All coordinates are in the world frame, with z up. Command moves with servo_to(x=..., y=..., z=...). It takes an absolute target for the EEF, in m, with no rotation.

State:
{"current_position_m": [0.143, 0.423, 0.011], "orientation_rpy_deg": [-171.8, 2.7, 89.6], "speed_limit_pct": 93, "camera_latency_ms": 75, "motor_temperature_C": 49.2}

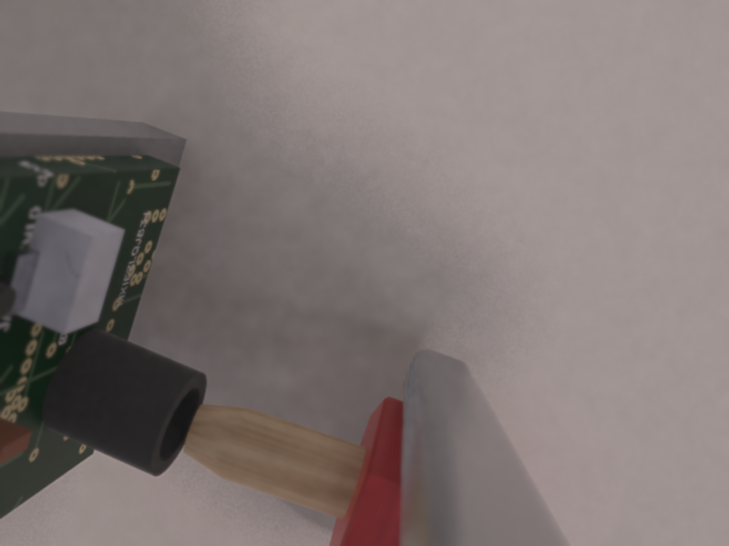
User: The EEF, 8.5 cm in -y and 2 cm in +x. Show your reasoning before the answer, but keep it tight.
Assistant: Now at [0.143, 0.423, 0.011]
Move by [0.020, -0.085, 0.000]
x: 0.143 + 0.020 = 0.163
y: 0.423 - 0.085 = 0.338
z: 0.011 + 0.000 = 0.011
Answer: servo_to(x=0.163, y=0.338, z=0.011)
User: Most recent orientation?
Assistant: [-171.8, 2.7, 89.6]
